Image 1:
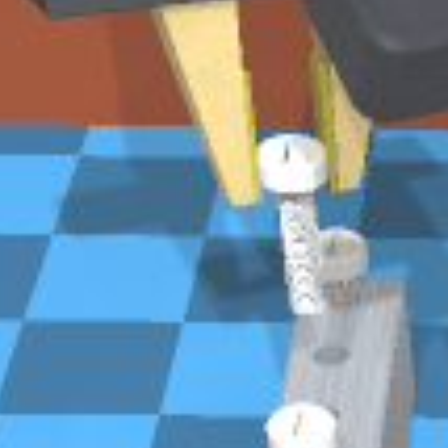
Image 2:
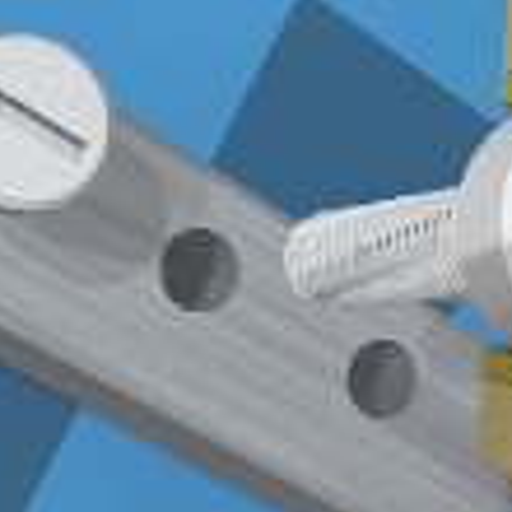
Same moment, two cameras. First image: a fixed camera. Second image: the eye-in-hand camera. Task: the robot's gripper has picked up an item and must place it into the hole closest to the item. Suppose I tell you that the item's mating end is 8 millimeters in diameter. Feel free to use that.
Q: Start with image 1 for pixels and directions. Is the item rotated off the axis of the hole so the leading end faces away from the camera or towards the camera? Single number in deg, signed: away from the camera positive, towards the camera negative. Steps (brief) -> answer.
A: If it were straight, the item would be seen about 57° from end-on
It's seen about 57° from end-on
Its rear end leans 57 - 57 = 0°
=> 0
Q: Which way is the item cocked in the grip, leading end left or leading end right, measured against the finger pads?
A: Right
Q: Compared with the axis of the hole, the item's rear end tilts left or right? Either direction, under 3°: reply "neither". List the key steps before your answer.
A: Leading end at [308, 305]
30 mm back along its center line: [294, 187]
If it were straight, that would be at [293, 187]
The difference has a component of 1.5 px right
At about 4.73 px/mm, that's 1.5 / 4.73 = 0.3 mm
Its rear end leans asin(0.3 / 30) = 1° that way, so its leading end points left
=> neither
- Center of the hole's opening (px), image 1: [320, 415]
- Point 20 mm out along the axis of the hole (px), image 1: [310, 343]
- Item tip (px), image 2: [326, 259]
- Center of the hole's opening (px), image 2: [200, 270]
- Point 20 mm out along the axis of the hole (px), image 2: [277, 258]
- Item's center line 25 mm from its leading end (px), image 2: [489, 241]
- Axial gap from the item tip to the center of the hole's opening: 30.0 mm
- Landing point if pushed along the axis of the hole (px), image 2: [200, 276]
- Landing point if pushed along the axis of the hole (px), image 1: [322, 414]
